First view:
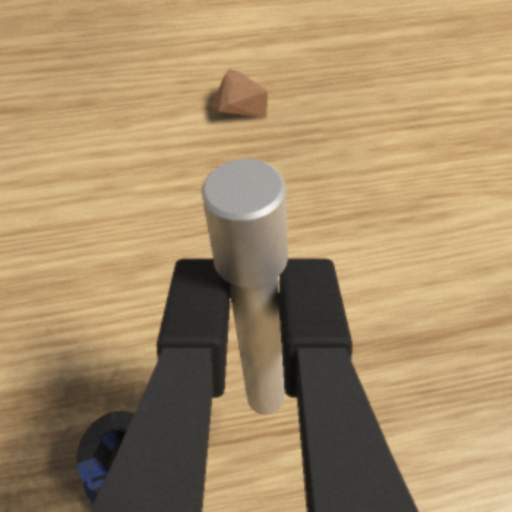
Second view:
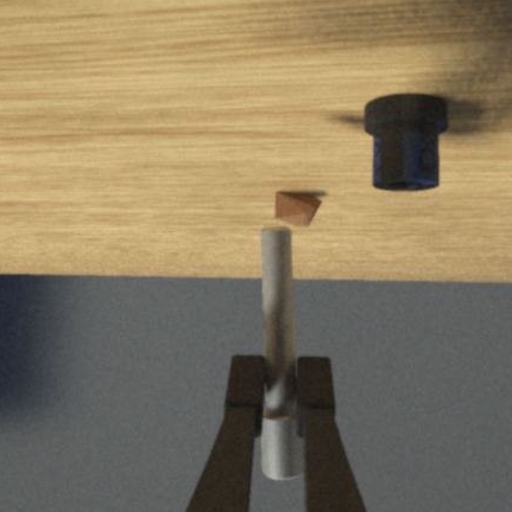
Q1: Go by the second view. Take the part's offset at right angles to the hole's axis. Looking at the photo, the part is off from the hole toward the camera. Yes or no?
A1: No
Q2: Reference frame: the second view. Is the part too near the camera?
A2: No
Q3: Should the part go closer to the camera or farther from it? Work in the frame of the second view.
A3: Closer
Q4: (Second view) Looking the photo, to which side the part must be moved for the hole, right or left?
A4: Right
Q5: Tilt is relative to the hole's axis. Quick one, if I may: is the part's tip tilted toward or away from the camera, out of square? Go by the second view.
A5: Toward
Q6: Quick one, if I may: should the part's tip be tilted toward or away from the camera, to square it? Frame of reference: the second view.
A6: Away
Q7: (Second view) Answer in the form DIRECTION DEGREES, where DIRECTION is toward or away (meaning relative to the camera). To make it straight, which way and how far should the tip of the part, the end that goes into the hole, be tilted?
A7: away 8.3
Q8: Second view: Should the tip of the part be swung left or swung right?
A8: It should be swung right.
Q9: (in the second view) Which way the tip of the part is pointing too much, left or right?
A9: It points too much to the left.
